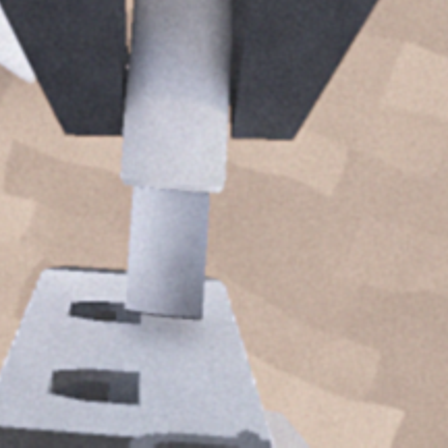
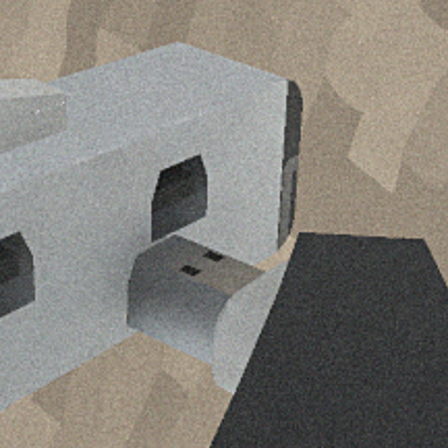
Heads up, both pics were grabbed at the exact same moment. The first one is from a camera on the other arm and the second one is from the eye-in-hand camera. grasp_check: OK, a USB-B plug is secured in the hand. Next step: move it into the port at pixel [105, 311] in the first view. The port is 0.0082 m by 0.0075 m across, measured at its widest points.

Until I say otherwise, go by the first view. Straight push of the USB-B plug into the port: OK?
No. Tilt the USB-B plug's rear end 4 deg toward the viewer, pivoting on its leading end. Move the USB-B plug 5.9 mm to the left and 6.0 mm away from the viewer. Then guide it straight in.
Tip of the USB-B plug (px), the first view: [163, 309]
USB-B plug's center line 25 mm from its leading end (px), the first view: [179, 54]
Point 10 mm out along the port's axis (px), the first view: [109, 213]
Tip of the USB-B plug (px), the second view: [153, 276]
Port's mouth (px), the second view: [180, 196]
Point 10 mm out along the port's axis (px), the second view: [258, 229]
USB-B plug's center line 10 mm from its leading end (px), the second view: [236, 312]
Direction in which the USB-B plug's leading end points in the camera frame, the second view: [-0.86, -0.33, 0.40]
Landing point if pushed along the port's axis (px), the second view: [137, 268]
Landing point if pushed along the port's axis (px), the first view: [162, 331]
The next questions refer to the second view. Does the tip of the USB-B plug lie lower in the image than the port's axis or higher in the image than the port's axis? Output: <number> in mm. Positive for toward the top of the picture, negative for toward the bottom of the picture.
-8.3
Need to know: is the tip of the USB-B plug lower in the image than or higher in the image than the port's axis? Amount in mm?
Lower, 8.3 mm
